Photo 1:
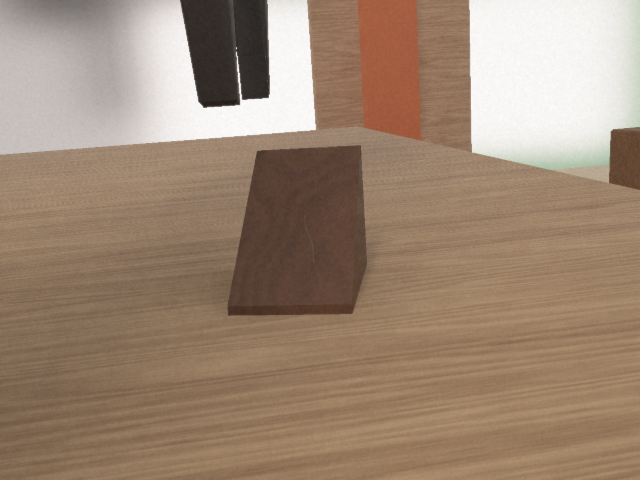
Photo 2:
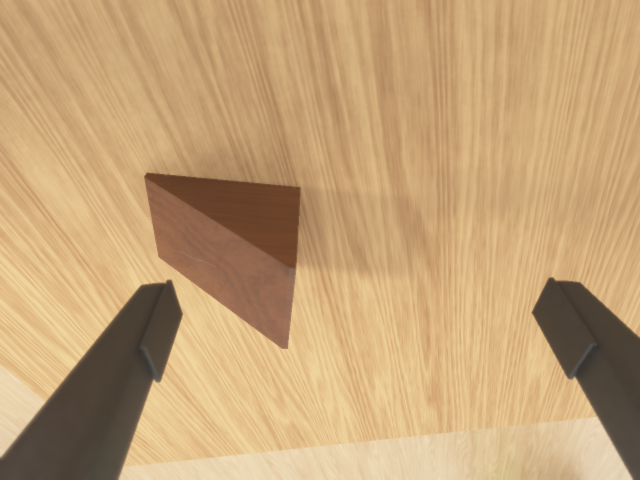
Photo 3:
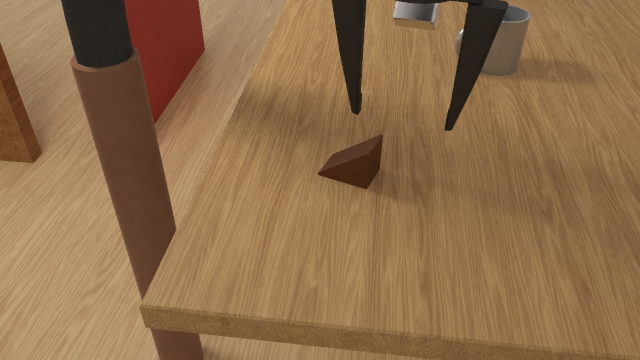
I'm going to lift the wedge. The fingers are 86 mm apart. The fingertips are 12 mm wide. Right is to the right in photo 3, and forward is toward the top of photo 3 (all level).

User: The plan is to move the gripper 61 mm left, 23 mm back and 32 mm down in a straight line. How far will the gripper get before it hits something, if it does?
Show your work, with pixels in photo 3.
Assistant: Path of the gripper's tip: (401, 119) to (340, 159)
Height above the table: 61 mm to 29 mm
Nothing is in the way.
Answer: All the way
